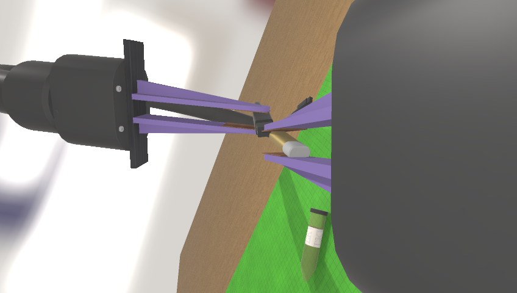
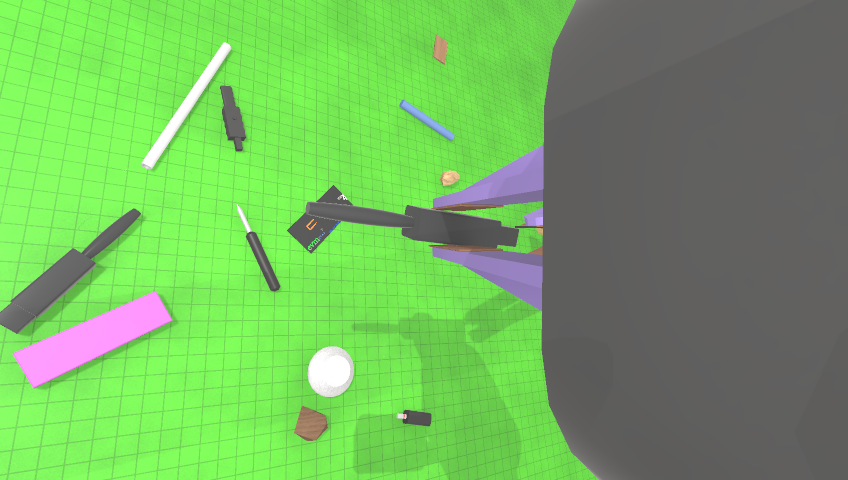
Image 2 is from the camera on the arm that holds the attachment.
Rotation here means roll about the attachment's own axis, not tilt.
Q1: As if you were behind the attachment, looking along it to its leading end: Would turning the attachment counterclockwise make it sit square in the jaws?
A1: Yes
